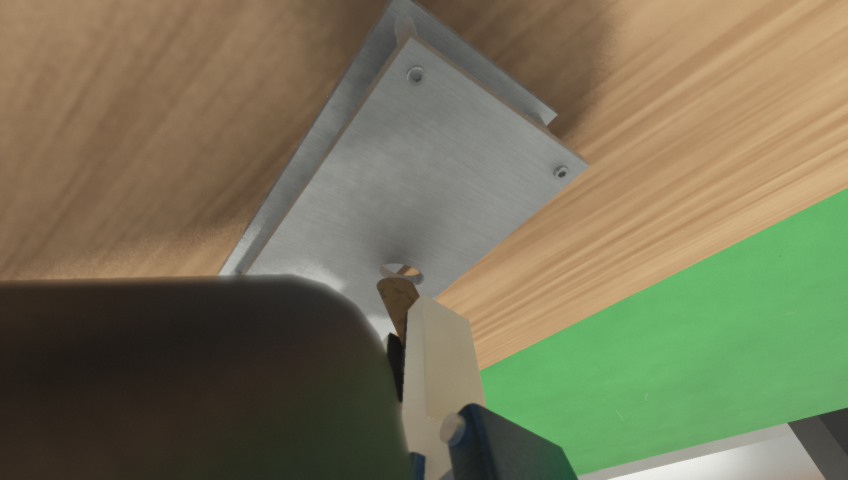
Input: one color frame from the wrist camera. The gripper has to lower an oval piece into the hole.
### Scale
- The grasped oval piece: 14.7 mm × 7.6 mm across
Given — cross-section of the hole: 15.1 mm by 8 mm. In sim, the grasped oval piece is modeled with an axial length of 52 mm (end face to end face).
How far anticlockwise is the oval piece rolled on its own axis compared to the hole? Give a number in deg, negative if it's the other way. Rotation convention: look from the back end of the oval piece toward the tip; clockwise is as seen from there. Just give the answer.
-1

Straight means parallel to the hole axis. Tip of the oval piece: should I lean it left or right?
Right.

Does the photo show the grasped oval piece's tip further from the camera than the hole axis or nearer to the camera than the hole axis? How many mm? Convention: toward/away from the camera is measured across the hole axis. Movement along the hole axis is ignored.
further, 0.3 mm

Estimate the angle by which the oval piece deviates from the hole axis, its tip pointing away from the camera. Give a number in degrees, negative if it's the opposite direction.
1

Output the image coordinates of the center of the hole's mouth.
(402, 275)

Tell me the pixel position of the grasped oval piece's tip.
(395, 285)

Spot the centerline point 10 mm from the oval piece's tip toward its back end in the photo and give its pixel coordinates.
(406, 309)

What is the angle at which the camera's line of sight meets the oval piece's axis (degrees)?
53 deg

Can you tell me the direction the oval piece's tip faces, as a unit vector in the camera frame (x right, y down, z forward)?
[-0.39, -0.66, 0.64]

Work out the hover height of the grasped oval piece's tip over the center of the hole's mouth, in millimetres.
3.4 mm

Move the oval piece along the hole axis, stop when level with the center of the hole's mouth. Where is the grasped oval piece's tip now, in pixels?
(394, 276)

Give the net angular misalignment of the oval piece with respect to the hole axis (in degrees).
16 deg
